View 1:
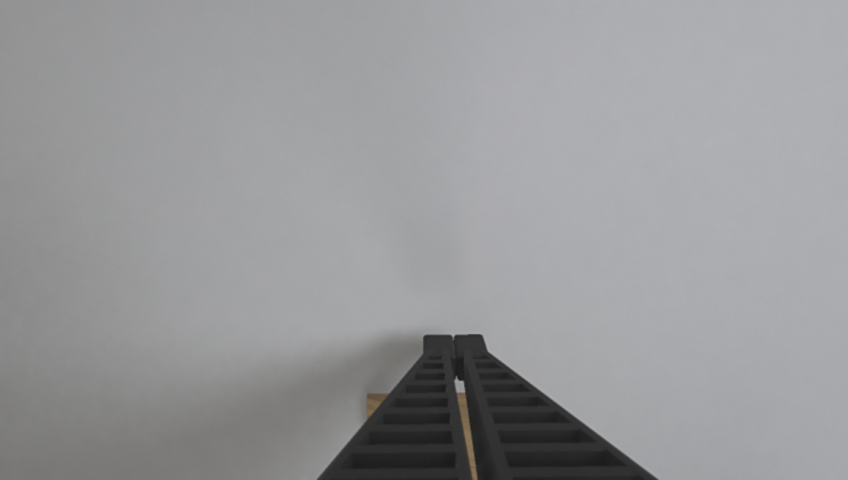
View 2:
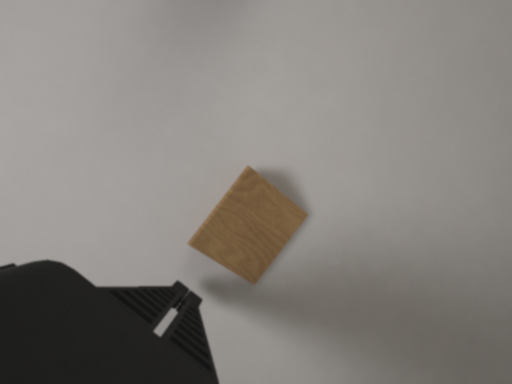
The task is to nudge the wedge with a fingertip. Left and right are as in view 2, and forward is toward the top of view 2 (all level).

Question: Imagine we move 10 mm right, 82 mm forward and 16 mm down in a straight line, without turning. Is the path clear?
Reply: No
